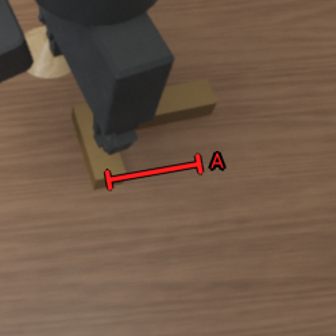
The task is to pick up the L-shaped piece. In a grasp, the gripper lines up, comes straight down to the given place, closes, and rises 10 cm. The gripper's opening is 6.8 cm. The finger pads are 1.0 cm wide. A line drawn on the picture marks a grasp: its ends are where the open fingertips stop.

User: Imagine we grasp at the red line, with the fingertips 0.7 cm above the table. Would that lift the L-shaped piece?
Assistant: No
